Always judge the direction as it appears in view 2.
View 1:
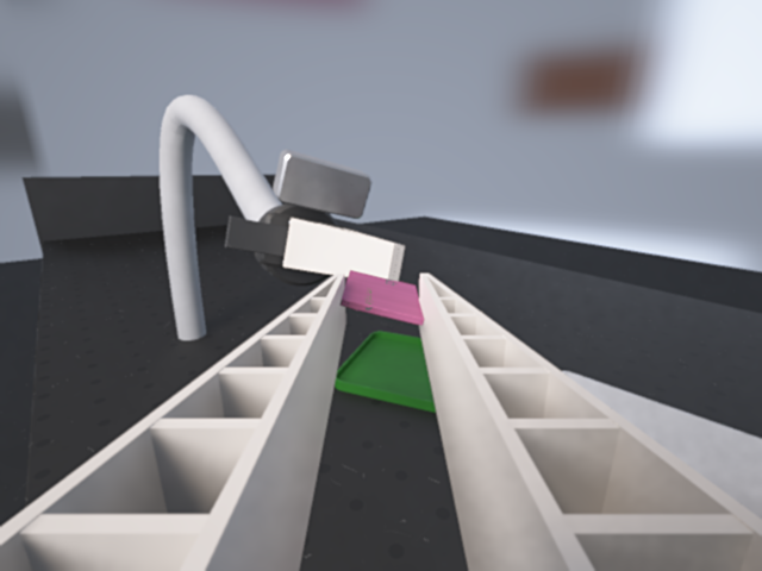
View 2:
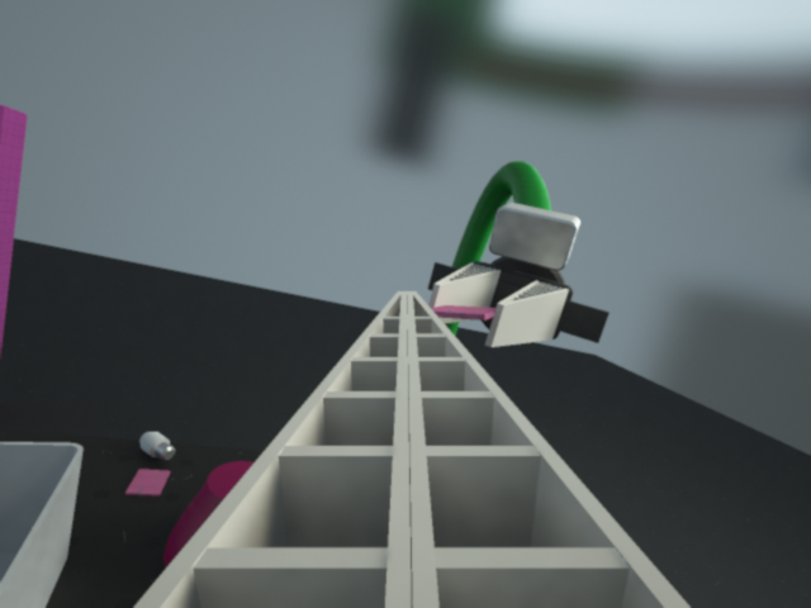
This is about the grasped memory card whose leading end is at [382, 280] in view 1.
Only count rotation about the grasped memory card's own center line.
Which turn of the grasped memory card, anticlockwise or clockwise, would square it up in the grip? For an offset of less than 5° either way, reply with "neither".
clockwise
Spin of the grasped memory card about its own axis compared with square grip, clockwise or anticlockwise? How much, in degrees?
anticlockwise, 14.5°
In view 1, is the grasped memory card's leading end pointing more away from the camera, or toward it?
away
